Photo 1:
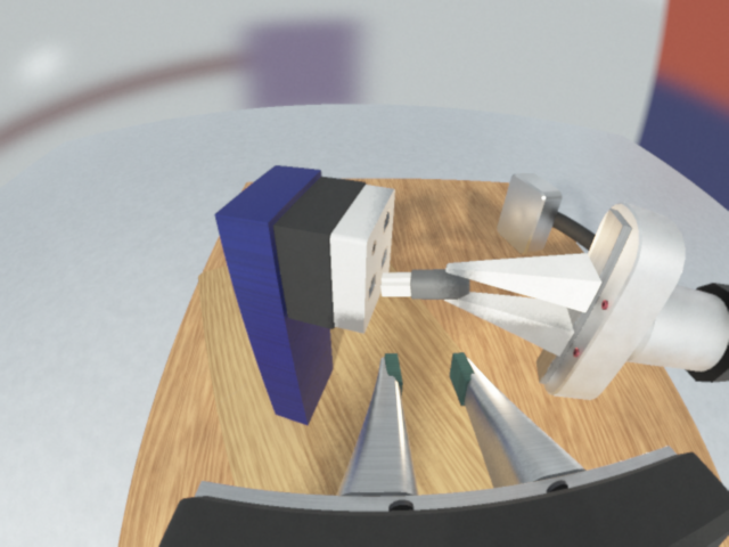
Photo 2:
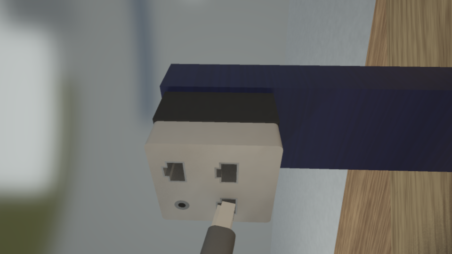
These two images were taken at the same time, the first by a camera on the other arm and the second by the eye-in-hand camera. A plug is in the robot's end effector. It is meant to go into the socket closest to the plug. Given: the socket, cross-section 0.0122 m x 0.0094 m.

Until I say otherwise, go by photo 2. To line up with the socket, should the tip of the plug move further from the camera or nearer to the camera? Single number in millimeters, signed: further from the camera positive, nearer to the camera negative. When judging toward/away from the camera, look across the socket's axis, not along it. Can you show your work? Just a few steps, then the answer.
Photo 2: leading end at (228, 210), socket at (228, 206)
Photo 1: leading end at (383, 284), socket at (372, 287)
Let g be the gap along the axis, d the offset away from photo 2's camera, and s the offset to the right in photo 2
s ≈ -0.2 mm
In photo 2 it looks 1.8 mm out along the axis: 0.81 g + 0.58 d = 1.8
In photo 1 it looks 5.2 mm out along the axis: 0.98 g - 0.14 d + 0.12 s = 5.2
Solving: g = 4.8 mm, d = -3.6 mm
Answer: 3.6
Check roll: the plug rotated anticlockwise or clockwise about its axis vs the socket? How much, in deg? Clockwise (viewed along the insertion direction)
3 degrees clockwise
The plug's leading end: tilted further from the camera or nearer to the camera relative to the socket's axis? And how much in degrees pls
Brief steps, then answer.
Leading end at (228, 210)
20 mm back along its center line: (218, 245)
If it were straight, that would be at (226, 249)
The difference has a component of 2.3 px nearer to the camera
At about 1.17 px/mm, that's 2.3 / 1.17 = 2.0 mm
Its rear end leans asin(2.0 / 20) = 6° that way, so its leading end points further from the camera
Answer: 6 degrees further
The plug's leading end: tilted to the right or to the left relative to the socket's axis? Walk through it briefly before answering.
Leading end at (228, 210)
20 mm back along its center line: (218, 245)
If it were straight, that would be at (226, 249)
The difference has a component of 8.1 px to the left
At about 2.29 px/mm, that's 8.1 / 2.29 = 3.5 mm
Its rear end leans asin(3.5 / 20) = 10° that way, so its leading end points to the right
Answer: right
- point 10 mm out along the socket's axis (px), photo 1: (391, 290)
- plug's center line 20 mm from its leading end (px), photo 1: (421, 284)
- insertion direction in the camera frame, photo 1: [-0.96, -0.20, 0.21]
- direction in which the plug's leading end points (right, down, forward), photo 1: [-0.97, 0.00, 0.24]
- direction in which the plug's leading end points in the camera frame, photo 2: [0.21, -0.51, 0.84]
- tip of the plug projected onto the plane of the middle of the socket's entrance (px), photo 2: (228, 202)
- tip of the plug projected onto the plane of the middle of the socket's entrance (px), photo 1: (374, 282)
